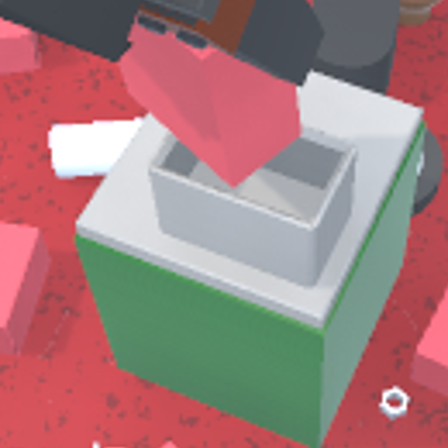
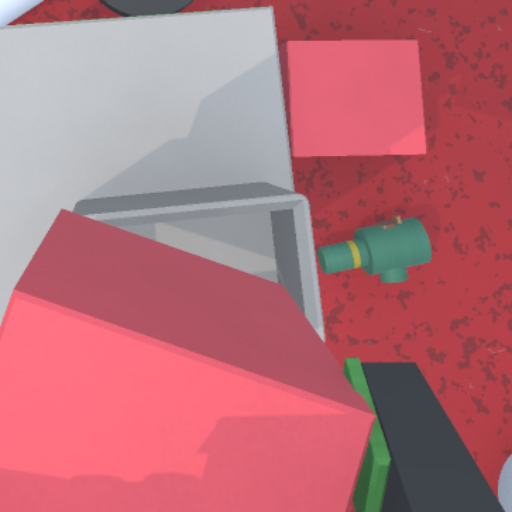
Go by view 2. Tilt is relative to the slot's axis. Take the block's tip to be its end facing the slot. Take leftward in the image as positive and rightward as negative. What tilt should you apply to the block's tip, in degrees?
3.0°
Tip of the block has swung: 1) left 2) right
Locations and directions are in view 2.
2
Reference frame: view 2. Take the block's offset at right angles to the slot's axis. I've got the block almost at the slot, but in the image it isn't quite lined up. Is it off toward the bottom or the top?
bottom
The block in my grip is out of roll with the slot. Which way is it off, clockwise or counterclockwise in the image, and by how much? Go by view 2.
Clockwise, by 23.9°.
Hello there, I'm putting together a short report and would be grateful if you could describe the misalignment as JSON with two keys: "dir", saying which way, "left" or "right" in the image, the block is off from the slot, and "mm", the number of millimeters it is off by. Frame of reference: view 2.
{"dir": "left", "mm": 10.5}
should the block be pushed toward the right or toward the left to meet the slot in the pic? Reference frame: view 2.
toward the right
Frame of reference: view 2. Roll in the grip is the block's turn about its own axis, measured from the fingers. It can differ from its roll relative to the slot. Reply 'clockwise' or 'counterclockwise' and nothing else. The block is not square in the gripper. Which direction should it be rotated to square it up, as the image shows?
counterclockwise
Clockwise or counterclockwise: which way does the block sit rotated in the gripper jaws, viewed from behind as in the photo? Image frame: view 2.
Clockwise
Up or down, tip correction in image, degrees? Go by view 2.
Down 3.7°
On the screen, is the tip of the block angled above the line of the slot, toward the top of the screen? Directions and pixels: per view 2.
Yes
